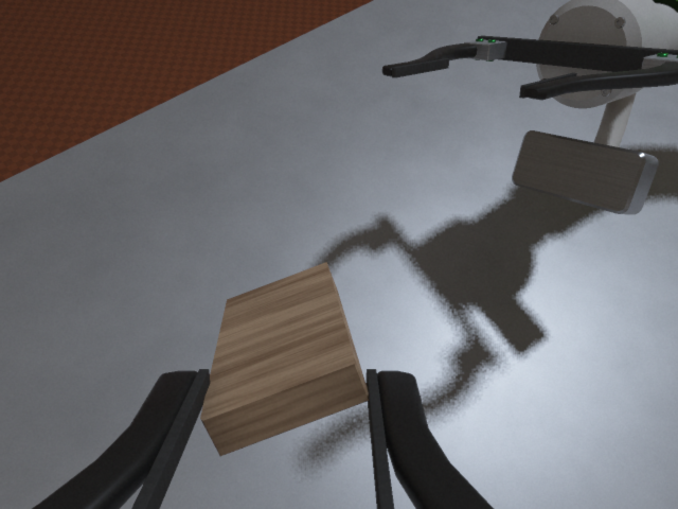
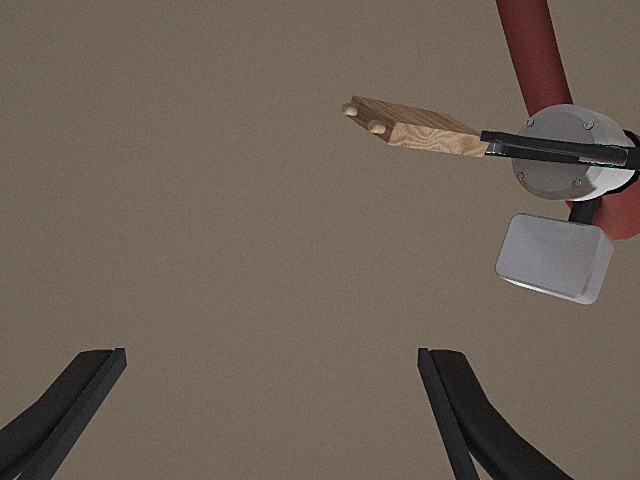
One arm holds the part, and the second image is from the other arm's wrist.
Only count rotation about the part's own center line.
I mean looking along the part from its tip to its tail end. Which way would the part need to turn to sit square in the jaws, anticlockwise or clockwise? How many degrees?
20° anticlockwise
